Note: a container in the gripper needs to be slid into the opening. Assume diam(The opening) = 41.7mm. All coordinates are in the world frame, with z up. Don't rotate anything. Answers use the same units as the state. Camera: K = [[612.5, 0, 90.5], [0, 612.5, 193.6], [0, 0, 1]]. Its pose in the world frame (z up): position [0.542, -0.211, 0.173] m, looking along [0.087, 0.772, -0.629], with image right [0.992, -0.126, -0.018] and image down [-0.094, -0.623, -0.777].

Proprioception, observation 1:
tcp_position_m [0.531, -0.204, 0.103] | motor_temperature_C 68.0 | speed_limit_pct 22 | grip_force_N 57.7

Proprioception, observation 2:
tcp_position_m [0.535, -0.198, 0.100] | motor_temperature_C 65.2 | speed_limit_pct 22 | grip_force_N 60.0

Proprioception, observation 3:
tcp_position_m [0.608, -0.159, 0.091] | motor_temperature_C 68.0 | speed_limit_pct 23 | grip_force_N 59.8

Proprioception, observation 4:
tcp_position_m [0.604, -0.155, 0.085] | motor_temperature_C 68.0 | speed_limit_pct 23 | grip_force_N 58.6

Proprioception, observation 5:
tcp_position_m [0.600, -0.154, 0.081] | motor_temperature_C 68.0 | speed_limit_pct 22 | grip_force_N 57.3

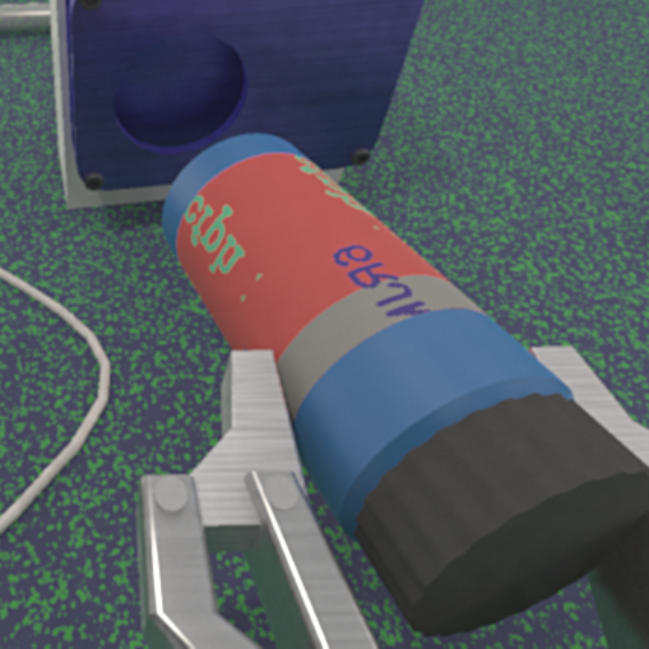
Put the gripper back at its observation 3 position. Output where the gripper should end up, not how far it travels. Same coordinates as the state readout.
[0.608, -0.159, 0.091]
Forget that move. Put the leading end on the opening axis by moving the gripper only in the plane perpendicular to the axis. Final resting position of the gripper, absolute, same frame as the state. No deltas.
[0.597, -0.154, 0.086]
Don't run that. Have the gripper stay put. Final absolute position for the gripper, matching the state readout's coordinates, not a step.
[0.600, -0.154, 0.081]
